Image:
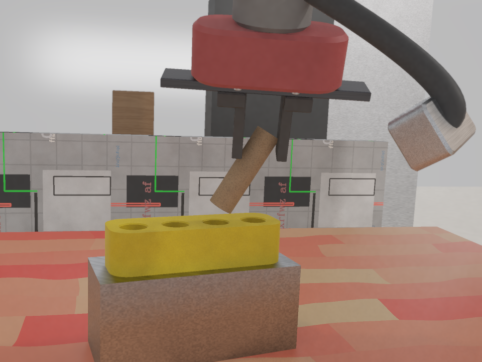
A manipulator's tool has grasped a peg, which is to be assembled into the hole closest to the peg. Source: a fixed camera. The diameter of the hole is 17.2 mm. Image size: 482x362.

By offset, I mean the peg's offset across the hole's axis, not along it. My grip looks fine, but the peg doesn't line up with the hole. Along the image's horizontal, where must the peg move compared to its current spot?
To the left of it.
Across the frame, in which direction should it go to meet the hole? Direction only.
left
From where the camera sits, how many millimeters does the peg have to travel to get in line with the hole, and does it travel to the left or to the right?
2.8 mm, to the left
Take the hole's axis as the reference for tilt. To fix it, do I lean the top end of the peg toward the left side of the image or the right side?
Left side
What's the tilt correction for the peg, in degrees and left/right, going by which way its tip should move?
31° right
